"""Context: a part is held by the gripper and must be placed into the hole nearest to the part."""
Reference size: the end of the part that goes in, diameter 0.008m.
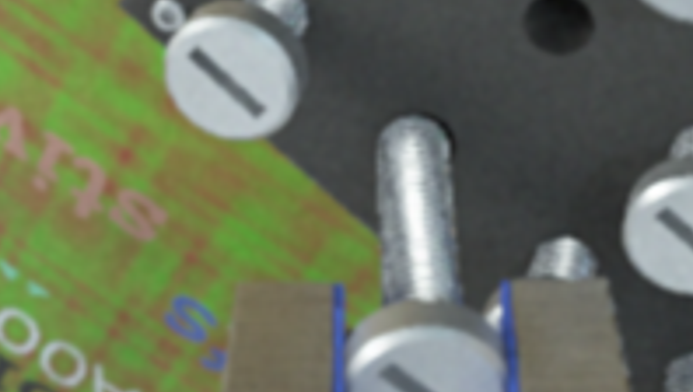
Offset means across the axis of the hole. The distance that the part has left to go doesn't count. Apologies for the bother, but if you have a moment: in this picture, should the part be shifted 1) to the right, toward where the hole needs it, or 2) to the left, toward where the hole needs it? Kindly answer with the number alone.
1

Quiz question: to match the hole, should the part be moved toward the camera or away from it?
Away from it

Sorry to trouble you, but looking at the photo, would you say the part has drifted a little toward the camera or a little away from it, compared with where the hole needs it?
toward

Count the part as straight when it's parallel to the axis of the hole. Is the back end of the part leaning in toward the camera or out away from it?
toward

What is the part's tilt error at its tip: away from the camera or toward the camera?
The tip is off by 6° away from the camera.

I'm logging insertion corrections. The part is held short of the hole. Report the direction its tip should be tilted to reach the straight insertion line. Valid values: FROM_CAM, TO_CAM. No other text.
TO_CAM

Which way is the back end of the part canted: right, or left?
It's canted right.

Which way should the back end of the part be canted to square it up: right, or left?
It should be canted left.
